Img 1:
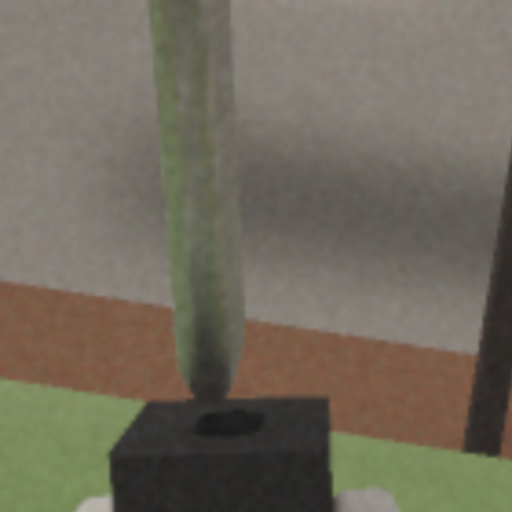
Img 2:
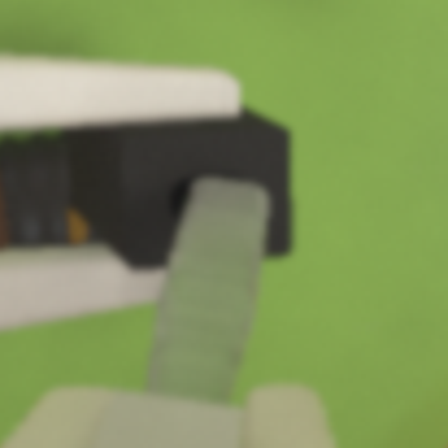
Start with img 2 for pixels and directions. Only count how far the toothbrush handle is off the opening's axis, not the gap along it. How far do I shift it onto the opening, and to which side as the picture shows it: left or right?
2 mm to the left
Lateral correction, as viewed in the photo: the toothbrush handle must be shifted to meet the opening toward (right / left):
Left
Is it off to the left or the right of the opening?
right
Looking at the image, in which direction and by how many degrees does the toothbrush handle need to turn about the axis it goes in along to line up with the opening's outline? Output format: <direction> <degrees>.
counterclockwise 10
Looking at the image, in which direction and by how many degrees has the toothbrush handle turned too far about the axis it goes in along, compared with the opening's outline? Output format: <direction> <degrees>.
clockwise 10
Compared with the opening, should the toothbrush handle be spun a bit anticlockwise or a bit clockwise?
anticlockwise
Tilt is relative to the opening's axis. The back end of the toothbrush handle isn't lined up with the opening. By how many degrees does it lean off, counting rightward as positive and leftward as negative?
-20°
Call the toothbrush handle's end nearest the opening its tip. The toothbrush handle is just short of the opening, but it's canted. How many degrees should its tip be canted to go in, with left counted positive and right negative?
+20°
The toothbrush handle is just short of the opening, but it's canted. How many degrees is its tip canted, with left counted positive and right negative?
-20°
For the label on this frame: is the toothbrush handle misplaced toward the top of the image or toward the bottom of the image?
Top
